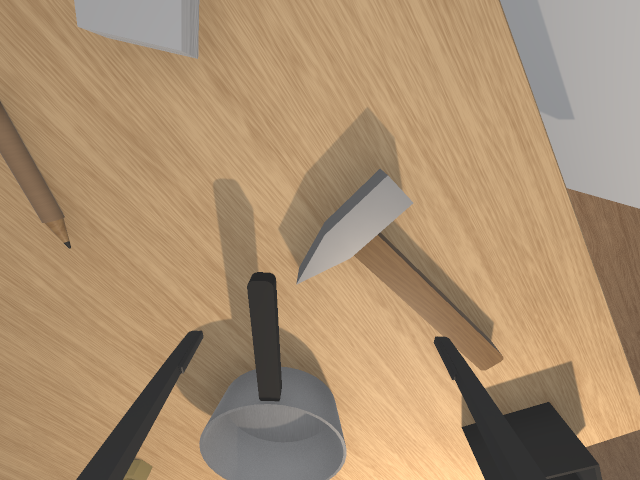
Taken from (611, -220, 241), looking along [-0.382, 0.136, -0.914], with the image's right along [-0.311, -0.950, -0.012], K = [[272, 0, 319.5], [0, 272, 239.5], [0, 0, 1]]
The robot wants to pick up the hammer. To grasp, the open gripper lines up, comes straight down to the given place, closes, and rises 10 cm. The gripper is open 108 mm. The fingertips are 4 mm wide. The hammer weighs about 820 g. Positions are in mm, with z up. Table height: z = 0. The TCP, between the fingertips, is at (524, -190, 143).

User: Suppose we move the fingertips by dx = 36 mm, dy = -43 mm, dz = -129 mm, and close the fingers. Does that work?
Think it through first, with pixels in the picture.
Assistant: Open fingertips: (292, 177) and (422, 180)
Their height above the table: 14 mm
Way in: clear.
The fingers overlap it by 17 mm from their tips.
They meet a corner or a slope.
That's too steep for friction to hold.
Answer: No

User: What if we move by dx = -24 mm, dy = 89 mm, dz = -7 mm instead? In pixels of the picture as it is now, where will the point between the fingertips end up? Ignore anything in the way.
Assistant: (183, 394)

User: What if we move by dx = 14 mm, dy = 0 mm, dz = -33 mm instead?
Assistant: (312, 275)

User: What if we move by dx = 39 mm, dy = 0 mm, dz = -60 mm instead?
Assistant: (300, 218)

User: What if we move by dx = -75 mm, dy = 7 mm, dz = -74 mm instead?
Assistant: (340, 338)

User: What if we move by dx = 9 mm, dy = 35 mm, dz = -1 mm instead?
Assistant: (242, 337)

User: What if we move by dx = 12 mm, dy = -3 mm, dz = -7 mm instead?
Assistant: (317, 304)

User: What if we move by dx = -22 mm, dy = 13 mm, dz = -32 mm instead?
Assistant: (310, 329)
